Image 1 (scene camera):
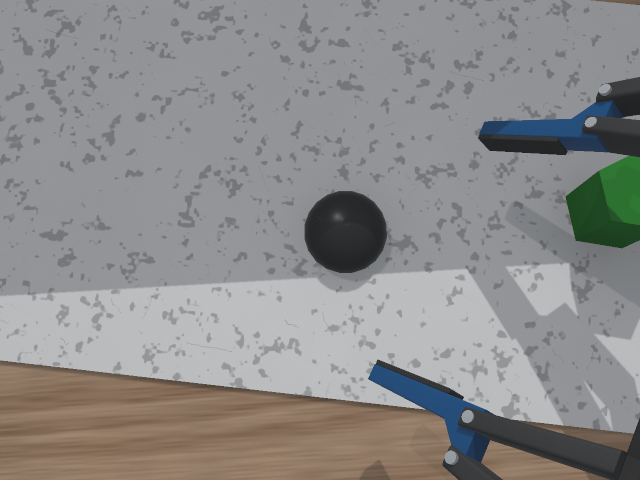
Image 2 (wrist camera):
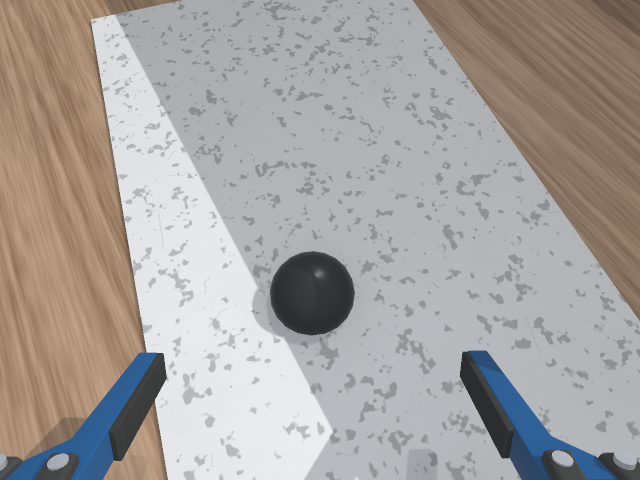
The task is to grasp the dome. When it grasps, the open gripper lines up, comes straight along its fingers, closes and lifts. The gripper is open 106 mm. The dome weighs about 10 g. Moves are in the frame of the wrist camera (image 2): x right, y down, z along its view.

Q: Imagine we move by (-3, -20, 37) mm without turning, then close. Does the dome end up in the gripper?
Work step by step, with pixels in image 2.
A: Open fingertips: (189, 295) and (427, 294)
Their height above the table: 14 mm
Way in: clear.
The fingers overlap it by 6 mm from their tips.
They meet a corner or a slope.
That's too steep for friction to hold.
Answer: No.

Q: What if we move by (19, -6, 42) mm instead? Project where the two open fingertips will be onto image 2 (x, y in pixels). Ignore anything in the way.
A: (240, 325) and (472, 324)

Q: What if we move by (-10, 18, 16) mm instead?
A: (155, 397) and (422, 396)

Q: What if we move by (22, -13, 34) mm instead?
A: (244, 312) and (486, 311)
